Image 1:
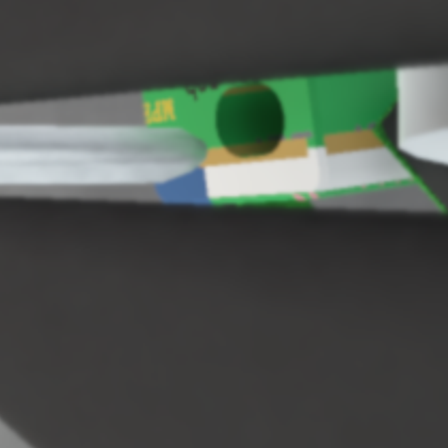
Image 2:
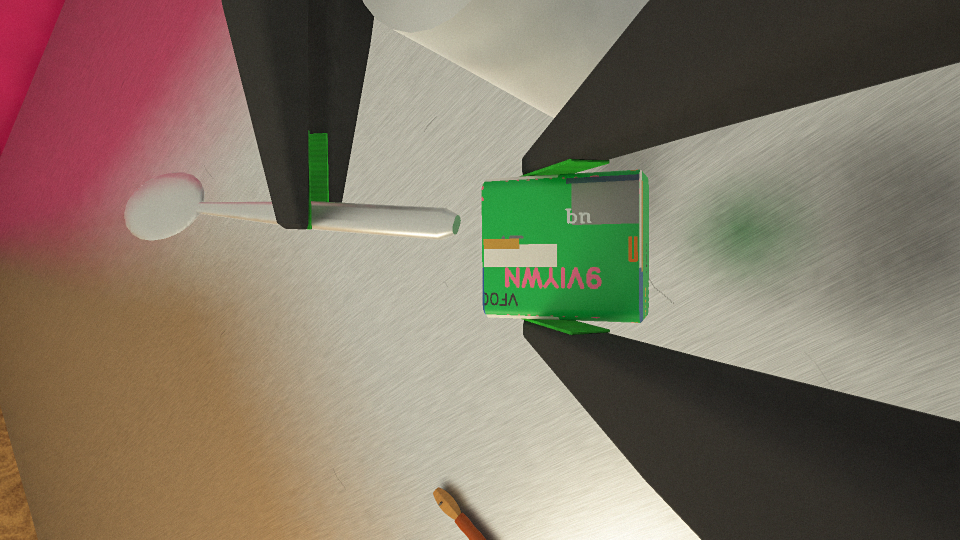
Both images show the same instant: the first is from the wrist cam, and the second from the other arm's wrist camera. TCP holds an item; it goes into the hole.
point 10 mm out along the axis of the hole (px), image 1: x=182, y=128
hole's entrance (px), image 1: x=248, y=120
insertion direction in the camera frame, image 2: [0.93, 0.00, -0.37]
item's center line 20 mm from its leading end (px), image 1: x=61, y=155
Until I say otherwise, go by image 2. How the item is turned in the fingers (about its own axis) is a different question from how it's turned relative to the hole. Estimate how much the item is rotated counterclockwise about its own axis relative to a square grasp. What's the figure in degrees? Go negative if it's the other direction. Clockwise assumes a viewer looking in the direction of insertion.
28
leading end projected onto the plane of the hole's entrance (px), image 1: x=256, y=147
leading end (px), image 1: x=193, y=155
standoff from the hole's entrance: 9.6 mm
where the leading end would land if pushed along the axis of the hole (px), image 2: x=491, y=223
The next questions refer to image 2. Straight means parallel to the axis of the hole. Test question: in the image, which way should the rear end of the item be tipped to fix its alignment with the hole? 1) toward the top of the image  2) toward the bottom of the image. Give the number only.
2
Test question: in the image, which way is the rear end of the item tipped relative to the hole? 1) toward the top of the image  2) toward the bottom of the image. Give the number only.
1
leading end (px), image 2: x=456, y=224
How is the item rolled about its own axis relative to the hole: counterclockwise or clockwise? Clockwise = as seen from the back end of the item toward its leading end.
counterclockwise
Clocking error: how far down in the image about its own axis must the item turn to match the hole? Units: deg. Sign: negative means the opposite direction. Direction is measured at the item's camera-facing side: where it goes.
24
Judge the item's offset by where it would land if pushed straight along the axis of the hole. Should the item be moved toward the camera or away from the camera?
away from the camera
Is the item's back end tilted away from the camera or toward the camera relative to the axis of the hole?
away
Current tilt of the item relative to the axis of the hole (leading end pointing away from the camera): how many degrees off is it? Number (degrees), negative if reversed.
-7
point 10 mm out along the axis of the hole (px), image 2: x=460, y=228
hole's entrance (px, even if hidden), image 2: x=496, y=227
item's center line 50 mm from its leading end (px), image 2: x=314, y=215
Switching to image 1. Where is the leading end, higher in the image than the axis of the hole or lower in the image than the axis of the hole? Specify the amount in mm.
lower, 3.6 mm
